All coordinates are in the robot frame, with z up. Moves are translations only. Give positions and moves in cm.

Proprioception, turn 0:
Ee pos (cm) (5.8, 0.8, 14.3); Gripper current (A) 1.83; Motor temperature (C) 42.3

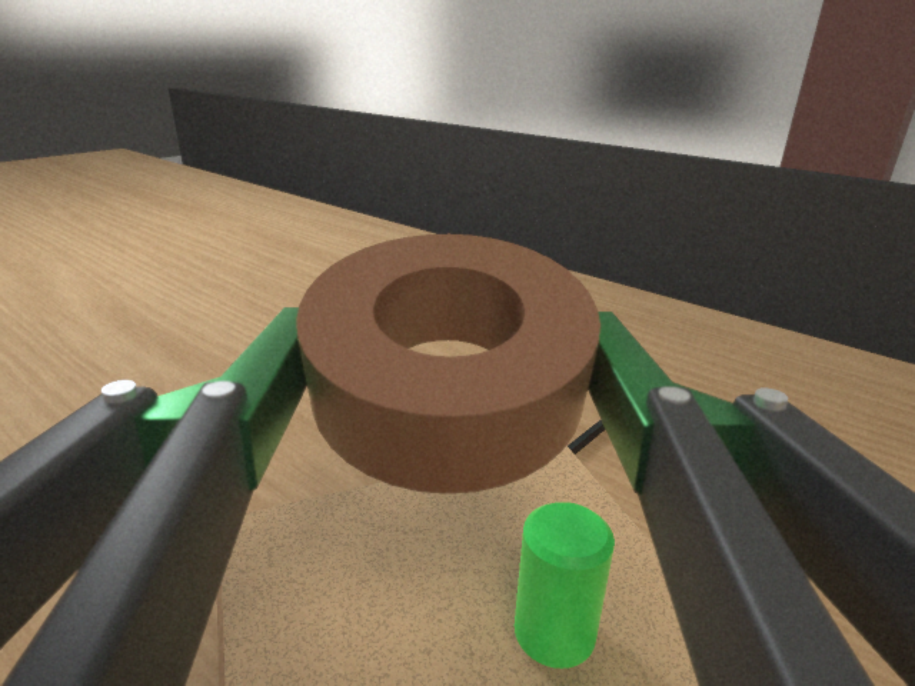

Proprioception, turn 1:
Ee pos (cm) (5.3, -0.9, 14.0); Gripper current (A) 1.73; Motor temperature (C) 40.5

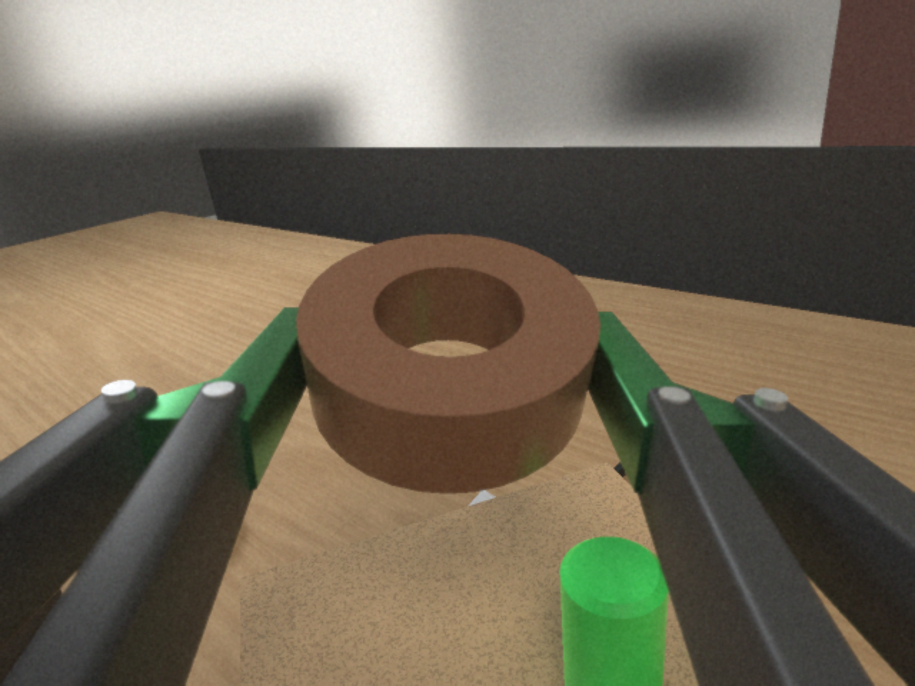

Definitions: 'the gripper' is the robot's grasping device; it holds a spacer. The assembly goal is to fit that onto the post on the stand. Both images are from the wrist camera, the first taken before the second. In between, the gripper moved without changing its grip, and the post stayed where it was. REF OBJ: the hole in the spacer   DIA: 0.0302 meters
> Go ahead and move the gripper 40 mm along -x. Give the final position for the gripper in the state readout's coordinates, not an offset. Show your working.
Now at (5.3, -0.9, 14.0)
Move by (-4.0, 0.0, 0.0)
x: 5.3 - 4.0 = 1.3
y: -0.9 + 0.0 = -0.9
z: 14.0 + 0.0 = 14.0
=> (1.3, -0.9, 14.0)
